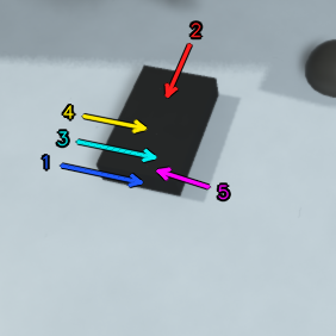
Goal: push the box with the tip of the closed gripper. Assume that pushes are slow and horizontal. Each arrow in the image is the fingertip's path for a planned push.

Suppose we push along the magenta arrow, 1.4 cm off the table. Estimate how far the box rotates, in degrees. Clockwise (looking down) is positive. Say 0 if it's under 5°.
22
